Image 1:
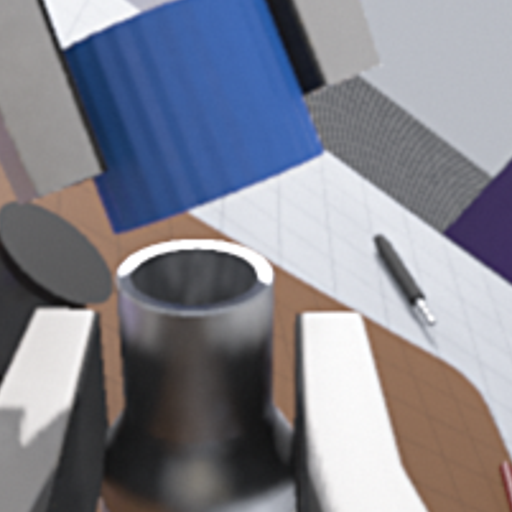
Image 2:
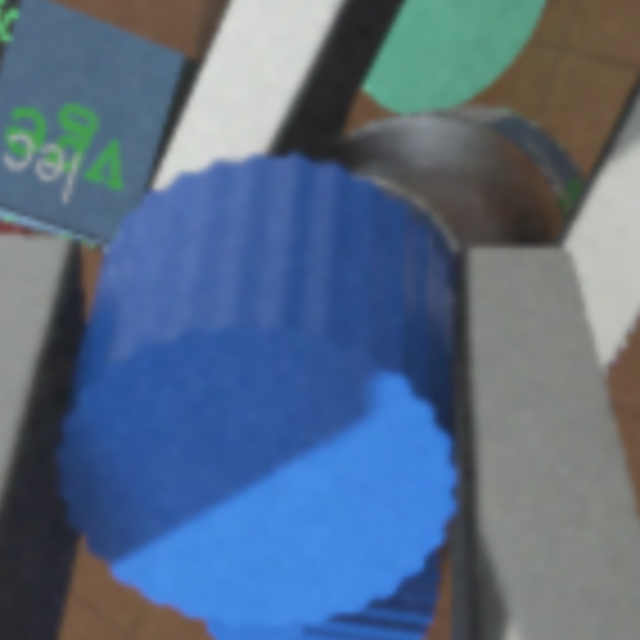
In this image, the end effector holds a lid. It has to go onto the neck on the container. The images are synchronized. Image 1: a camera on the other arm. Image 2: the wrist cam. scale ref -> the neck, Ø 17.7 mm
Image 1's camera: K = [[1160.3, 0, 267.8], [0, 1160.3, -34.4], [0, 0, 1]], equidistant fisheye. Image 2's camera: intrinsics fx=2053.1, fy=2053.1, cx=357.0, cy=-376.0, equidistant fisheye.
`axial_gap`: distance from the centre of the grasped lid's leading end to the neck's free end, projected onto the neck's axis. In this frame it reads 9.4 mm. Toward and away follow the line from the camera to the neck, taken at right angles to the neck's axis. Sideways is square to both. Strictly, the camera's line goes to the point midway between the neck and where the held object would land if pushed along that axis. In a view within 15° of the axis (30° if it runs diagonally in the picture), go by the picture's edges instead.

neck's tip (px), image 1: (194, 274)
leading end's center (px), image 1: (219, 194)
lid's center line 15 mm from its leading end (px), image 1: (170, 67)
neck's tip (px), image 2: (349, 292)
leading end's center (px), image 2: (274, 304)
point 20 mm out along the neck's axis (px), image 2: (276, 328)
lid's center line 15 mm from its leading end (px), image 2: (260, 432)
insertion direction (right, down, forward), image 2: [0.23, 0.19, 0.95]
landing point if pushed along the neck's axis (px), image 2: (308, 289)
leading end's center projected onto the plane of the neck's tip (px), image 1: (220, 269)

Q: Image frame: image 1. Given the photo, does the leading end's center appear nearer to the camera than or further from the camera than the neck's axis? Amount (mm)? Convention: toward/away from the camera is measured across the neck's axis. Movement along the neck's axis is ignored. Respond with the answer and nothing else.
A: further, 1.1 mm

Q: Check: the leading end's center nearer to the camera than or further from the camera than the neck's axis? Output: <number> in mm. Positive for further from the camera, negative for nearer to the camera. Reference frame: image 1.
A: 1.1

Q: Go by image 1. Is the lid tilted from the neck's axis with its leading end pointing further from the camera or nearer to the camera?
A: nearer

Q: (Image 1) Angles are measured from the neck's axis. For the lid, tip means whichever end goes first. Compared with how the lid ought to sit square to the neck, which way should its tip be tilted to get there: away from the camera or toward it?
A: Away from the camera

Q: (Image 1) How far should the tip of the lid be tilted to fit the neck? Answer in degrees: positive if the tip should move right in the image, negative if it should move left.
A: -20.3°

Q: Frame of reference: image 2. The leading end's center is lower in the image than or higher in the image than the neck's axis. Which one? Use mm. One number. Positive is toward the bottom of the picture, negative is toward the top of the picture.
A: -1.5

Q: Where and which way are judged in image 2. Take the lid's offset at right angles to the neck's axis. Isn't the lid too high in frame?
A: Yes
